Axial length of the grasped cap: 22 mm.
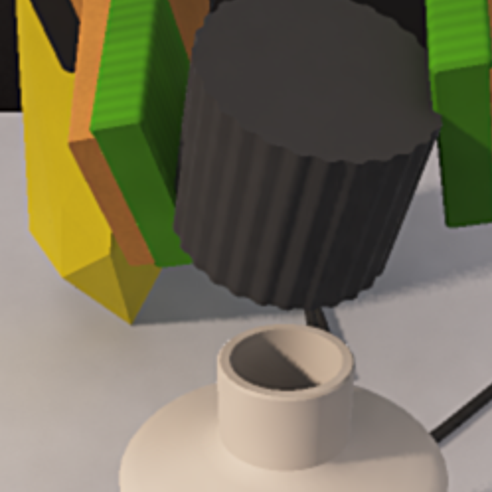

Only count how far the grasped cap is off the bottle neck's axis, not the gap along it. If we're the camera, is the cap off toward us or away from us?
toward us
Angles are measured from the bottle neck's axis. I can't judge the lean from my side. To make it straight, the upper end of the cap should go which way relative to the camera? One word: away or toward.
away
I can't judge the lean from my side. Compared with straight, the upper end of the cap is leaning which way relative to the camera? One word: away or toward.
toward
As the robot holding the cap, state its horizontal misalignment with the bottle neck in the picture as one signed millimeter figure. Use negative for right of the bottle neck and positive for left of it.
+0.8 mm
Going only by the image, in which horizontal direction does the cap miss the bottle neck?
Leftward
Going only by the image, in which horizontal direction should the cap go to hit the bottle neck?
Rightward
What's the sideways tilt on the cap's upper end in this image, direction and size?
Right, 11°
